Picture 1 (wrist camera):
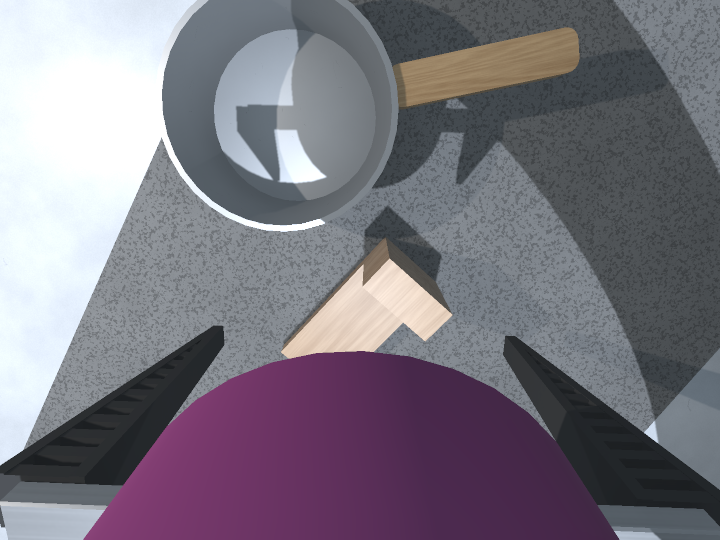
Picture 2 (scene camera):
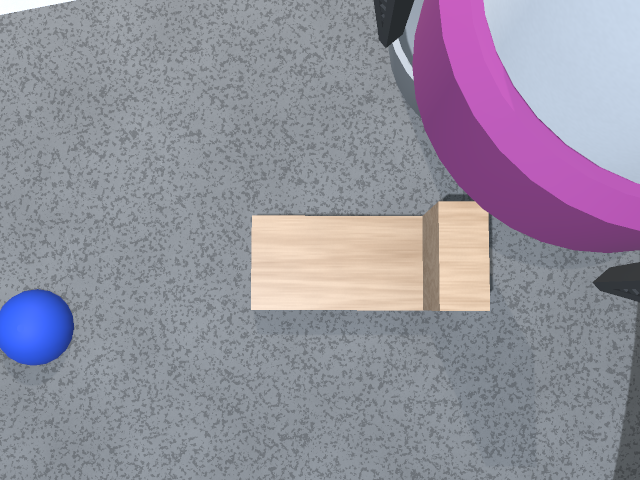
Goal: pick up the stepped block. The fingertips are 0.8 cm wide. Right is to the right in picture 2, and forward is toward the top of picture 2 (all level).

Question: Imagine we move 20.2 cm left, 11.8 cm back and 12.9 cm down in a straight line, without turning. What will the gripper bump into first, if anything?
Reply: Nothing
